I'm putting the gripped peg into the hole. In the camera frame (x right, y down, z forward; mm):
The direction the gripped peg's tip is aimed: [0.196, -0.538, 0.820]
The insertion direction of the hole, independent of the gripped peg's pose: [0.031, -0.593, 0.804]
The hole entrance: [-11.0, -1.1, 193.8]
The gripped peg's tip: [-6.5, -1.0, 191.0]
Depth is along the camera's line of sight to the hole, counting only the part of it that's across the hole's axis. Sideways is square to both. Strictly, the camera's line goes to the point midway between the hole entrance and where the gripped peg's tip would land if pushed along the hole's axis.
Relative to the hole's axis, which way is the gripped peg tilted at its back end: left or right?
left
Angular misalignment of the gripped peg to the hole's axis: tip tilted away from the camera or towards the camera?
away
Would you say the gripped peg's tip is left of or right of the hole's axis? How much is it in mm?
right, 4.4 mm
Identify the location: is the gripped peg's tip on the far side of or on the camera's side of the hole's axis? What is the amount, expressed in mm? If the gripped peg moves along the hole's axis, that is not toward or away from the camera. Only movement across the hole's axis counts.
camera's side, 2.1 mm
